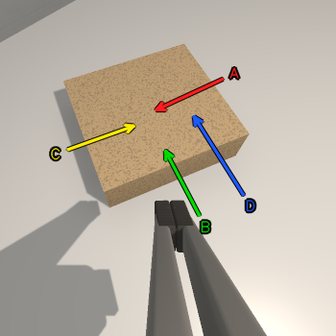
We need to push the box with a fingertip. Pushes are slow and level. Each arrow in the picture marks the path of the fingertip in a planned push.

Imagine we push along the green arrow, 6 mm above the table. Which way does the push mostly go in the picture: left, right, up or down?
up

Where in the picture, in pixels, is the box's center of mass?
(150, 118)

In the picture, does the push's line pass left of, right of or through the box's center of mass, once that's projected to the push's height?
Through it

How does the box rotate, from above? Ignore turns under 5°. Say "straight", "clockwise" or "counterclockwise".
straight
